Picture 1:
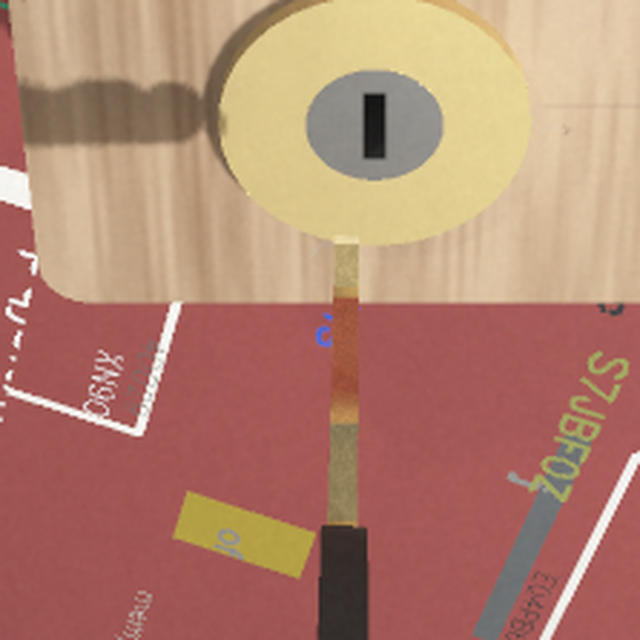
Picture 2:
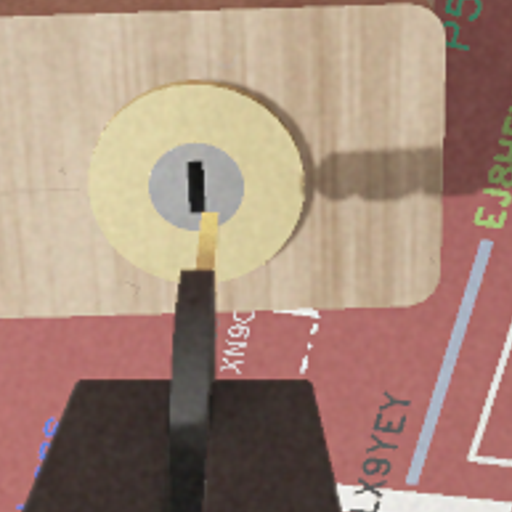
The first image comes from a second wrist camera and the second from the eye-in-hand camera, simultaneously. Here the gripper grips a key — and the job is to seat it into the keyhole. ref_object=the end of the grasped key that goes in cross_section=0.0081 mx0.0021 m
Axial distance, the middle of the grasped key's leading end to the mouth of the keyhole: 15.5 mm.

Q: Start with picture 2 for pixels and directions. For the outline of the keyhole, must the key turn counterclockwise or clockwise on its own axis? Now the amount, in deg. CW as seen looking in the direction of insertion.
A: counterclockwise, 2°
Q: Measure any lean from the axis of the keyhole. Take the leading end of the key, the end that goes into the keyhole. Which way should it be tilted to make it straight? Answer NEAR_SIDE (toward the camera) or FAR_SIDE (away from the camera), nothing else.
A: NEAR_SIDE
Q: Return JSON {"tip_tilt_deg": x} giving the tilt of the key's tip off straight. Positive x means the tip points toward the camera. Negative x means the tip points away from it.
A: {"tip_tilt_deg": -2}
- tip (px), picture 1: (346, 245)
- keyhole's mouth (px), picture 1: (374, 125)
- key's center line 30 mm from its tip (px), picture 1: (340, 583)
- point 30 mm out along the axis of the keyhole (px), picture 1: (377, 383)
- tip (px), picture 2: (211, 232)
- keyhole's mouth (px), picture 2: (196, 187)
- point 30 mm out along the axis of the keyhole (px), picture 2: (184, 286)
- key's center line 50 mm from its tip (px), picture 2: (191, 459)
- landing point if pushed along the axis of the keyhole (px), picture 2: (214, 186)
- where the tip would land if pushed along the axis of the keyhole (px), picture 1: (348, 126)
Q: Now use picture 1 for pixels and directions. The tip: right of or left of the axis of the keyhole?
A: left
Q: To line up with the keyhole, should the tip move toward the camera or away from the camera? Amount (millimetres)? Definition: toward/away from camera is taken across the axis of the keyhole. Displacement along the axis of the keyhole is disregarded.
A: 0 mm
